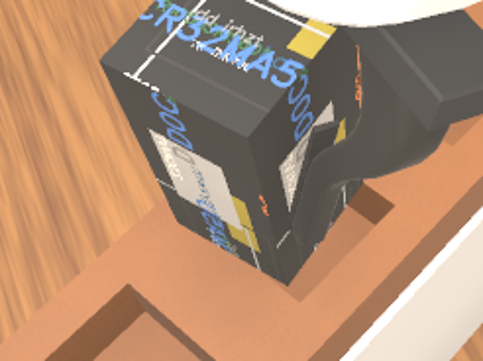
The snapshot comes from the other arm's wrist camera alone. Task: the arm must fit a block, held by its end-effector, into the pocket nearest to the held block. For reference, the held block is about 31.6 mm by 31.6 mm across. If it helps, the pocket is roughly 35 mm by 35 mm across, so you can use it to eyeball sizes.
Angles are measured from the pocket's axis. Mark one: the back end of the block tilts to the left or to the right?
left

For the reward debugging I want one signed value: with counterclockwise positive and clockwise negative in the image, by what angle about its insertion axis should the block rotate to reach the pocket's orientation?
-8°

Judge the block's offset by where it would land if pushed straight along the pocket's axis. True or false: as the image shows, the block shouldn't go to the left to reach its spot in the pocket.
True

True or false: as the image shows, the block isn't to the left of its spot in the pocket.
False

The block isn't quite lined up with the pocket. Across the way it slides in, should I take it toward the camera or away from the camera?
away

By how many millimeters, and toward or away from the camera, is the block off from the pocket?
2 mm toward the camera.

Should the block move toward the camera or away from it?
away

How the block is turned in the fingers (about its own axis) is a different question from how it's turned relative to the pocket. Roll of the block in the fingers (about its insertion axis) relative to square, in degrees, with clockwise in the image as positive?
-26°
